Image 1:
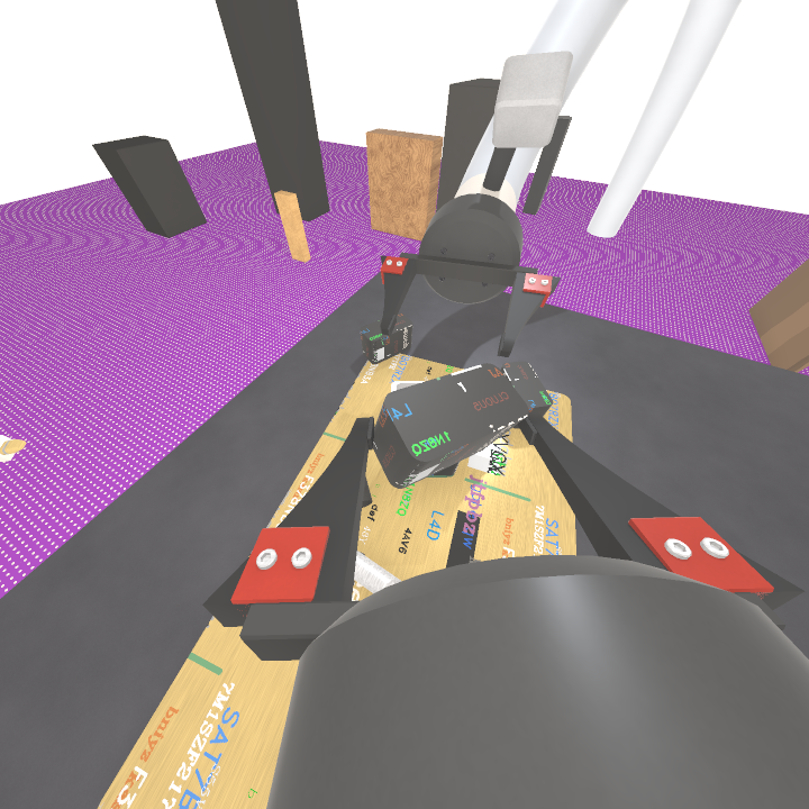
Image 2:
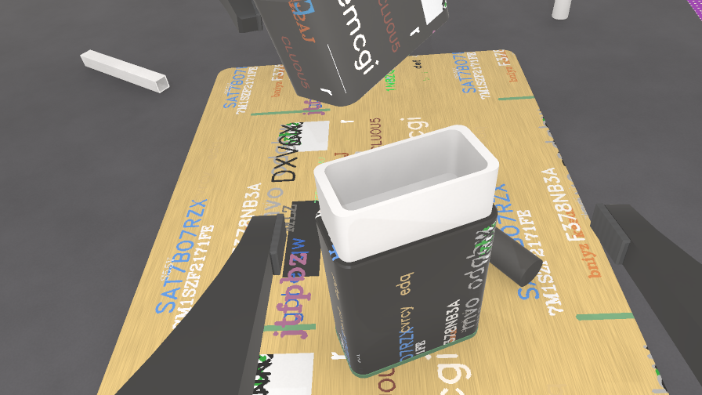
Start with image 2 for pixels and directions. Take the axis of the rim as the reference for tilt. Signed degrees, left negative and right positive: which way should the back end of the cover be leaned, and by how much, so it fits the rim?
+14°

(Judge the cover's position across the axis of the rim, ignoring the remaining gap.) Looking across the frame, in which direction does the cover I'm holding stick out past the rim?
To the left.

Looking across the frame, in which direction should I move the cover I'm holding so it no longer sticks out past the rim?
To the right.

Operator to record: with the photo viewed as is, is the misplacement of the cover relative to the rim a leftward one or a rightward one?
Leftward

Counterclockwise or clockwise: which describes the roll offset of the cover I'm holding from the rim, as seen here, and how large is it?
Counterclockwise, 27°.

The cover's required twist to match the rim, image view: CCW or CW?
CW

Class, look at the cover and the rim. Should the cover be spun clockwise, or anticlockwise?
clockwise

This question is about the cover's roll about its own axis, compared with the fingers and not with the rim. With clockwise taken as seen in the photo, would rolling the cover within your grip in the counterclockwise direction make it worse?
Yes

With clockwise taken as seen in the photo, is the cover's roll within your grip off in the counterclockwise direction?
Yes

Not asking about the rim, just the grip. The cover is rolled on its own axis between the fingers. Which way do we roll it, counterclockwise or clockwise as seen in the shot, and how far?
Clockwise, 26°

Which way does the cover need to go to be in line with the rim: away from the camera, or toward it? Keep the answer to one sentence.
It needs to go toward the camera.

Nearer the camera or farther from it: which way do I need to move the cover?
Nearer the camera.

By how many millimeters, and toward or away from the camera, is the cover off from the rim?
40 mm away from the camera.
